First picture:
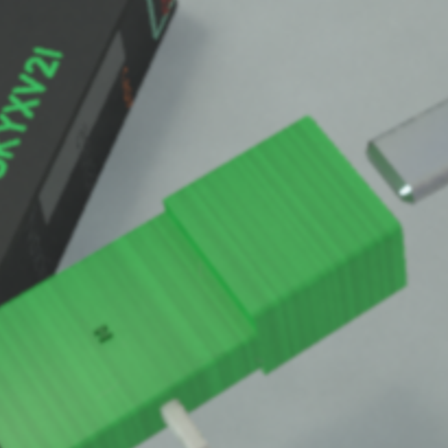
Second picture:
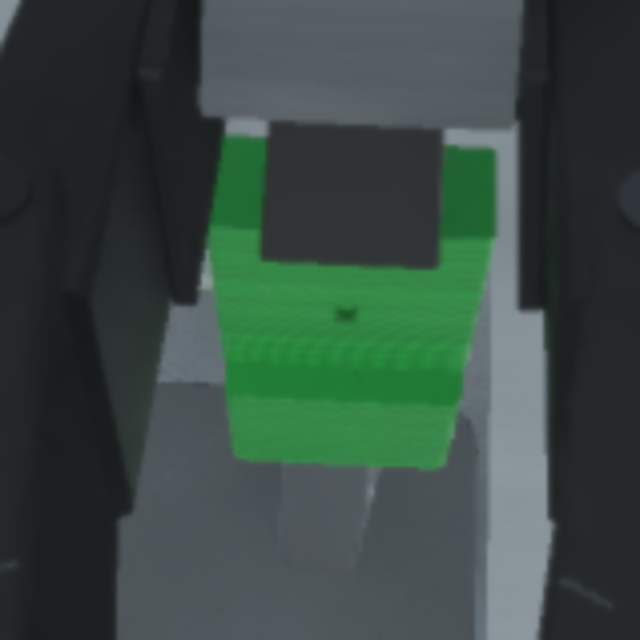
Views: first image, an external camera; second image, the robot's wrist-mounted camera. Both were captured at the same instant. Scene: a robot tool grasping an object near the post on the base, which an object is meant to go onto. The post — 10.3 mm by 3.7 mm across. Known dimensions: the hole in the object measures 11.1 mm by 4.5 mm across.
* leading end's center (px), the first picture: (358, 199)
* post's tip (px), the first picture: (384, 176)
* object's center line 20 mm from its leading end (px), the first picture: (216, 286)
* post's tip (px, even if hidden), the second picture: (336, 430)
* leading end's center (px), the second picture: (342, 397)
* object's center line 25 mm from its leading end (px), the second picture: (346, 308)
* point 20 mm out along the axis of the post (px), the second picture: (344, 375)
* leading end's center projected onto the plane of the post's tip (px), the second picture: (340, 406)
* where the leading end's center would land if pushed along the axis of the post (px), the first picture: (383, 186)
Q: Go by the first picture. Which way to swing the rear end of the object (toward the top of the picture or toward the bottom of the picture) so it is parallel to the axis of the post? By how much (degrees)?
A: 2.4° up
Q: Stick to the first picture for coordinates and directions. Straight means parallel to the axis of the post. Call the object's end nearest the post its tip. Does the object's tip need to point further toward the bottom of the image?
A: Yes
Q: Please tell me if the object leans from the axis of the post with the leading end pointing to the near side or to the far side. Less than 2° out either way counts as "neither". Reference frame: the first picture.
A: neither
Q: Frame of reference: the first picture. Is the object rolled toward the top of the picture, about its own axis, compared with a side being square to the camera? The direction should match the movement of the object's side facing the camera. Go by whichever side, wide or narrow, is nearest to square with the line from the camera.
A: yes
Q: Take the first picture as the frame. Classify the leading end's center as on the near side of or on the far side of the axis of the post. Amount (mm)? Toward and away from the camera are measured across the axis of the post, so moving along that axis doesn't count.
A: 2.3 mm to the far side
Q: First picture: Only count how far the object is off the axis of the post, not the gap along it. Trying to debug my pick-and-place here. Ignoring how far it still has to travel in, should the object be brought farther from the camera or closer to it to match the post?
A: Closer
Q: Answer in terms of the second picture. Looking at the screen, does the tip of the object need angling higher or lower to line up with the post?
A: Higher
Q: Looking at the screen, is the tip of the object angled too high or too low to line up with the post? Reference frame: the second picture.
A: Too low
